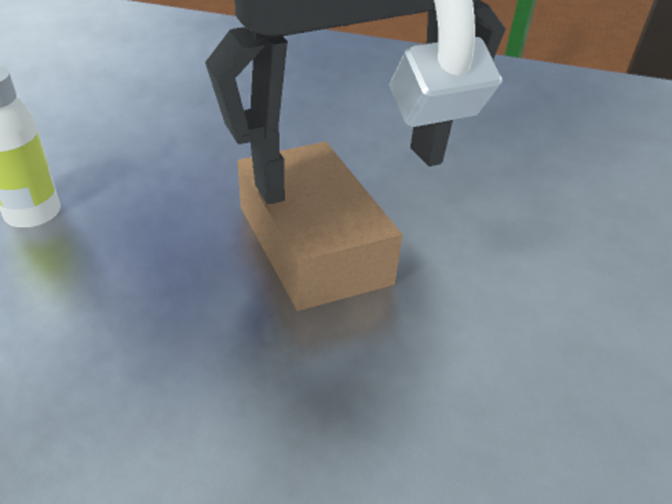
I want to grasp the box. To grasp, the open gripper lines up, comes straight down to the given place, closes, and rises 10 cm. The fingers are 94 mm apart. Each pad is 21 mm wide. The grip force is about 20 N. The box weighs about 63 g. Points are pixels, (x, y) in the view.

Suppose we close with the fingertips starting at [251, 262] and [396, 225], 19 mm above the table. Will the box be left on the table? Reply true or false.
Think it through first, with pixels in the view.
Way in: clear.
The fingers overlap it by 19 mm from their tips.
Width at the pads: 62 mm
Once gripped, the pads press on it head-on.
Weight: about 63 g
Center of mass: [312, 219], 24 mm horizontally from the middle of where it's gripped
The pads can hold that.
Answer: false
